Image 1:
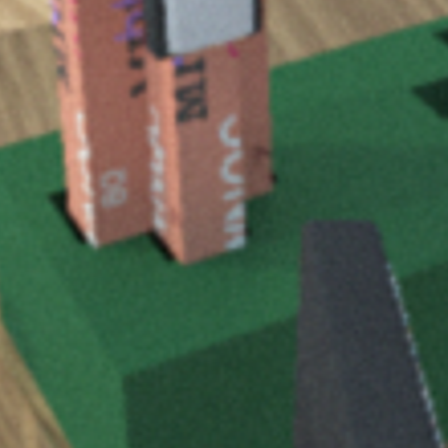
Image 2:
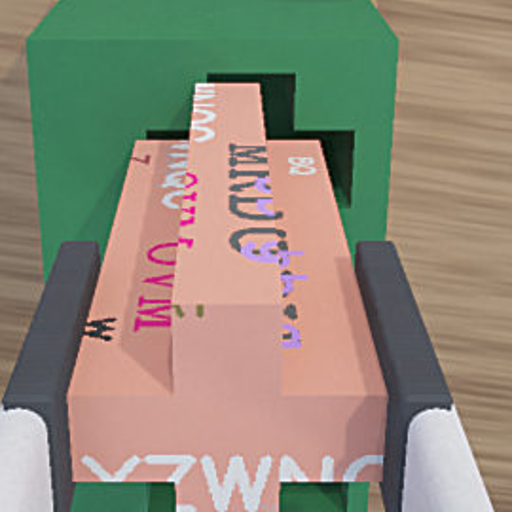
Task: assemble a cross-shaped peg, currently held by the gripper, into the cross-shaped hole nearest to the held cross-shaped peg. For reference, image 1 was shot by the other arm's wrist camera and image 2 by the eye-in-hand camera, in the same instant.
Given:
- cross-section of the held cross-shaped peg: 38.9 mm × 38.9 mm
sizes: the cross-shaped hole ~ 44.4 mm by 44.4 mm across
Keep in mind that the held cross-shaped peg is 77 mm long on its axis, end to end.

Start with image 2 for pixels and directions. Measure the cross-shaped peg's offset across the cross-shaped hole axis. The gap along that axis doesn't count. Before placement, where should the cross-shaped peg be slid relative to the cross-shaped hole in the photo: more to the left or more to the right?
It should be slid more to the right.
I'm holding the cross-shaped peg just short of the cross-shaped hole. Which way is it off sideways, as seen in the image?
Left.
